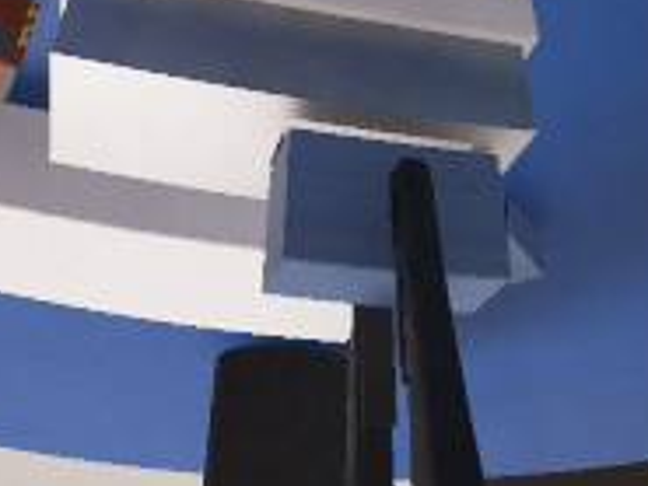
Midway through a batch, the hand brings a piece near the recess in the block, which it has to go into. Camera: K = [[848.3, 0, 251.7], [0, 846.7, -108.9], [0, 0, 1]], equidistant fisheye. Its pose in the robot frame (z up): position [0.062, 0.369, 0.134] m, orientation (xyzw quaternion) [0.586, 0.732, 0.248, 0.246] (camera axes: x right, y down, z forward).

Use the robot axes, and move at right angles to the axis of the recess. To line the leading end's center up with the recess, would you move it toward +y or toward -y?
+y
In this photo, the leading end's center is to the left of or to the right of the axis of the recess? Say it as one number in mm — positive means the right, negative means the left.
1
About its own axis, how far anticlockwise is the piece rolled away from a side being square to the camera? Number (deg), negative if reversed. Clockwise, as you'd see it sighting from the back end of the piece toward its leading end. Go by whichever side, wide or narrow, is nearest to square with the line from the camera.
-19
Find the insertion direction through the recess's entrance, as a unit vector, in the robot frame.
[0.00, 0.00, -1.00]
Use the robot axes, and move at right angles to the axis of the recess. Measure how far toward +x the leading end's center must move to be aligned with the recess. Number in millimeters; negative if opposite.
6
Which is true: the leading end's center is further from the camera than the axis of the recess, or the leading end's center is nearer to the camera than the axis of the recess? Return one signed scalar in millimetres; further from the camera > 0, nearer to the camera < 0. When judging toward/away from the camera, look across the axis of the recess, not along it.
-6
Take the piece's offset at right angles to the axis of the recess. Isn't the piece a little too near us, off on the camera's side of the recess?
Yes
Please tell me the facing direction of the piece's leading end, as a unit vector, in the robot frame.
[0.00, 0.00, -1.00]
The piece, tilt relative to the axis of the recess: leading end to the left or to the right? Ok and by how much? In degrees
0 deg
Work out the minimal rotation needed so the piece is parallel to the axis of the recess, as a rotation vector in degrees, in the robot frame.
[0, 0, 0]
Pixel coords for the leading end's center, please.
(383, 163)
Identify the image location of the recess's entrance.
(380, 157)
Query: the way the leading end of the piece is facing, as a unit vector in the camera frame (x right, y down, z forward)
[0.07, -0.65, 0.76]
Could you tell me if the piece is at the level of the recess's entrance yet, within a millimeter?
No
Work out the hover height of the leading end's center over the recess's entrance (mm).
5
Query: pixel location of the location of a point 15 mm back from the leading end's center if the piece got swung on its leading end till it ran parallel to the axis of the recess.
(384, 239)
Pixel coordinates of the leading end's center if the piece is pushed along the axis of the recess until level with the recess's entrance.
(382, 140)
